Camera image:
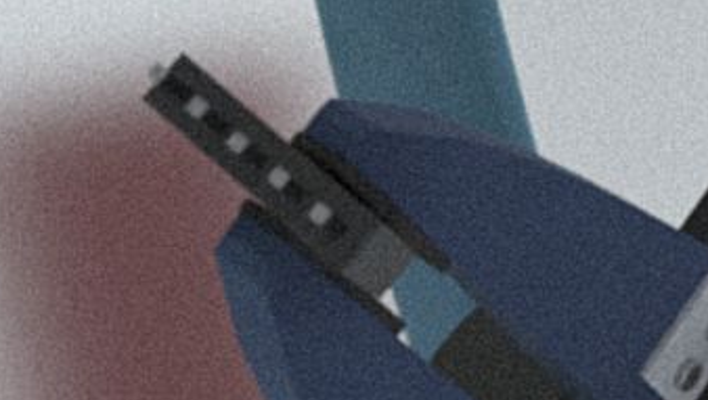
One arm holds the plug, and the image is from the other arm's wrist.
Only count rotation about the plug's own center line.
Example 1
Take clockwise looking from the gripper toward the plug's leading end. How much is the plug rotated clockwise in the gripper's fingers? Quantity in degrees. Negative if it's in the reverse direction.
-5.2
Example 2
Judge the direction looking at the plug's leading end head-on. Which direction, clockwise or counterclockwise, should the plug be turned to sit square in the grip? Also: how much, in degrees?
5.2° counterclockwise
